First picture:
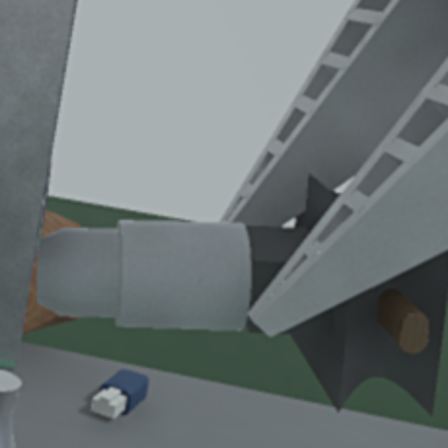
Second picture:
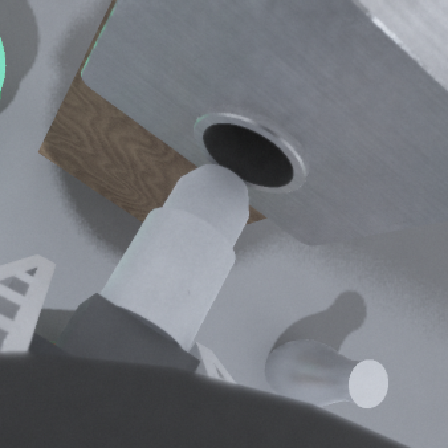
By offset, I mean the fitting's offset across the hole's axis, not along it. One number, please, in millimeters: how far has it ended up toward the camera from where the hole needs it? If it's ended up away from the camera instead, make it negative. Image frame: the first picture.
-5.4 mm

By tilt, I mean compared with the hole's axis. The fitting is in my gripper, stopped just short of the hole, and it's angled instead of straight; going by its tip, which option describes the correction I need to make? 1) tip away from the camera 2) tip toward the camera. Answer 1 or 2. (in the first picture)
2

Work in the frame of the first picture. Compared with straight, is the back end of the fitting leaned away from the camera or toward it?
Toward the camera

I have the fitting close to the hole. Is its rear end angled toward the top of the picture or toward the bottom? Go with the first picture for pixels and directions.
Top

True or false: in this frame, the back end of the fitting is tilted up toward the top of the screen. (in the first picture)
True

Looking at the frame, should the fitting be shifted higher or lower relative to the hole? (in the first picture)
Higher
